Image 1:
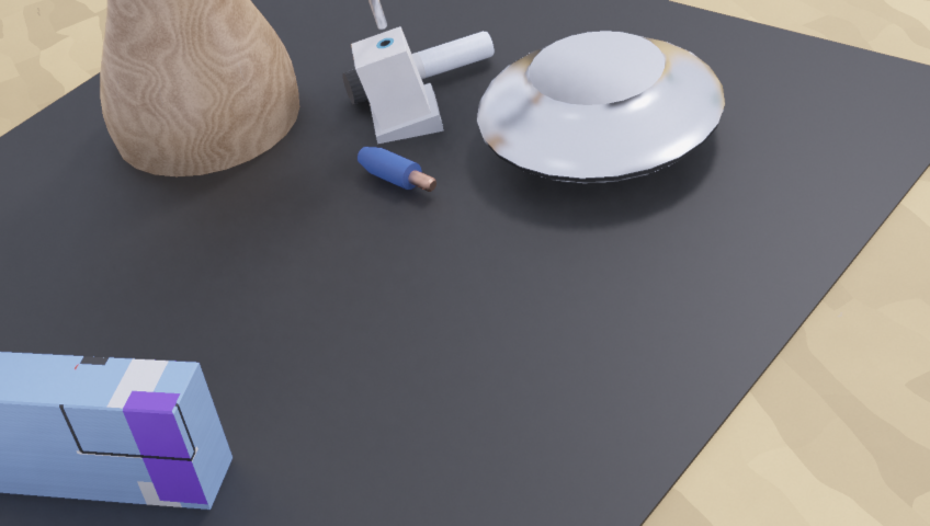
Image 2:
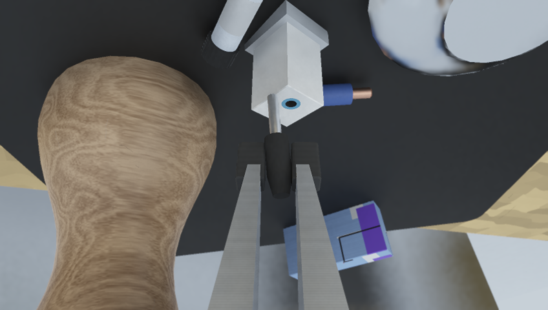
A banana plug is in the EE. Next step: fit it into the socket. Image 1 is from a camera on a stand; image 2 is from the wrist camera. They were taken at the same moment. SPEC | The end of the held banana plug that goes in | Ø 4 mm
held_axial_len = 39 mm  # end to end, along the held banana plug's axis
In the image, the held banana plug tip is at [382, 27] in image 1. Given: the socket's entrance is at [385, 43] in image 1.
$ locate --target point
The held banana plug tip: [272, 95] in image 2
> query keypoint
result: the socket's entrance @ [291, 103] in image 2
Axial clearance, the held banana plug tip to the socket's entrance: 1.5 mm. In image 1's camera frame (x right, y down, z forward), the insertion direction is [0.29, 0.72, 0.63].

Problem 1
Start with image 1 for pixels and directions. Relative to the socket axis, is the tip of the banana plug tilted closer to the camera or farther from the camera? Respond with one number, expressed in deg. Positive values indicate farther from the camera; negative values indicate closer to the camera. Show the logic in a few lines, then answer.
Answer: If it were straight, the banana plug would be seen about 61° from end-on
It's seen about 57° from end-on
Its tail end leans 61 - 57 = 4° closer to the camera, so its tip points farther from the camera
Answer: +4

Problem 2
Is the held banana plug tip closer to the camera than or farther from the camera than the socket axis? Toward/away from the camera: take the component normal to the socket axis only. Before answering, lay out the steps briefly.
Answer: Image 1: tip at [382, 27], socket at [385, 43]
Image 2: tip at [272, 95], socket at [291, 103]
Let g be the gap along the axis, d the offset away from image 1's camera, and s the offset to the right in image 1
s ≈ 1.5 mm
In image 1 it looks 6.2 mm out along the axis: 0.87 g + 0.5 d = 6.2
In image 2 it looks -3.1 mm out along the axis: 0.82 g - 0.36 d - 0.44 s = -3.1
Solving: g = 1.4 mm, d = 10.0 mm
Answer: Farther

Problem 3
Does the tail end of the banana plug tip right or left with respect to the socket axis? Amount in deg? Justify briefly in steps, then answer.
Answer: Tip at [382, 27]
10 mm back along its center line: [375, 6]
If it were straight, that would be at [374, 6]
The difference has a component of 1.2 px right
At about 2.55 px/mm, that's 1.2 / 2.55 = 0.5 mm
Its tail end leans asin(0.5 / 10) = 3° that way, so its tip points left
Answer: 3° right
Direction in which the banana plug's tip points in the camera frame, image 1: [0.23, 0.69, 0.68]
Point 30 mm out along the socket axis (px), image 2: [292, 175]
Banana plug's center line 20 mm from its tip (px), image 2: [276, 143]
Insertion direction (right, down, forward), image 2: [0.00, -0.89, 0.45]
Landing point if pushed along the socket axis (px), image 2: [272, 92]
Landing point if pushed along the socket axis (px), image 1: [384, 30]
